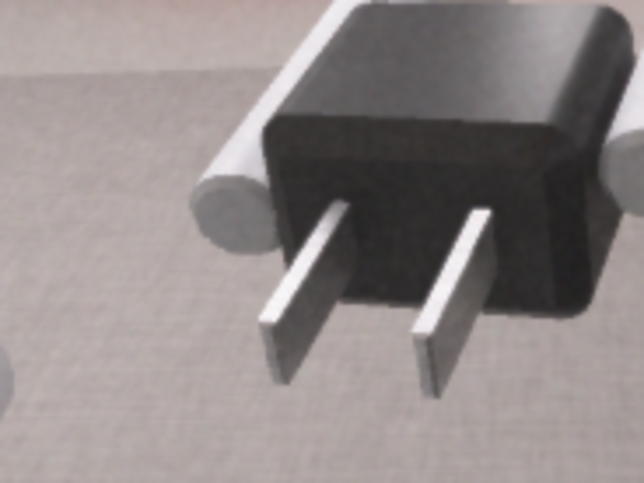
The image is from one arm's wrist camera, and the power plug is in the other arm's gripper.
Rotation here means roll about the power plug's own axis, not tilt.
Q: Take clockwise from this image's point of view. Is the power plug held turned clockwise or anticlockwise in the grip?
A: Clockwise
